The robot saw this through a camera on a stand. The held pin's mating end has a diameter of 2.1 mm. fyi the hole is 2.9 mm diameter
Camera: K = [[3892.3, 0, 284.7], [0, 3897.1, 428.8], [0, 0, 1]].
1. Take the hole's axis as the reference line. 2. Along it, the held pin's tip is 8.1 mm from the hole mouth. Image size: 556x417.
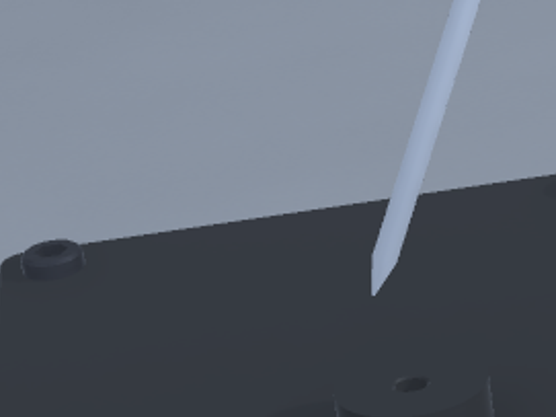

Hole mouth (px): [410, 383]
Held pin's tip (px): [372, 295]
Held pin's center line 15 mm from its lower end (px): [426, 125]
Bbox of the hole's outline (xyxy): [394, 376, 427, 390]
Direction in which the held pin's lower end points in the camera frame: [-0.29, 0.92, 0.26]
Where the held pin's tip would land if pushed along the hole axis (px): [385, 382]

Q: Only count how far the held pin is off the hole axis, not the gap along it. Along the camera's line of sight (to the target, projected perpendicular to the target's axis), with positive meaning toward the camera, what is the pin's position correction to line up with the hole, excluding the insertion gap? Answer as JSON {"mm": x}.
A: {"mm": 1}

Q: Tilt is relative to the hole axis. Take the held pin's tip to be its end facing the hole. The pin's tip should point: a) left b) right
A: b

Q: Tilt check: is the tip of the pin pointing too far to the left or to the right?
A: left

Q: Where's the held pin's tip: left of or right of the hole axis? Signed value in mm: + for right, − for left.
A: -2

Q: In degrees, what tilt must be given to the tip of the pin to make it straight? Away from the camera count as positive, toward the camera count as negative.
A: +9°

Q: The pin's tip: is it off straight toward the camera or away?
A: Toward, by 9°.
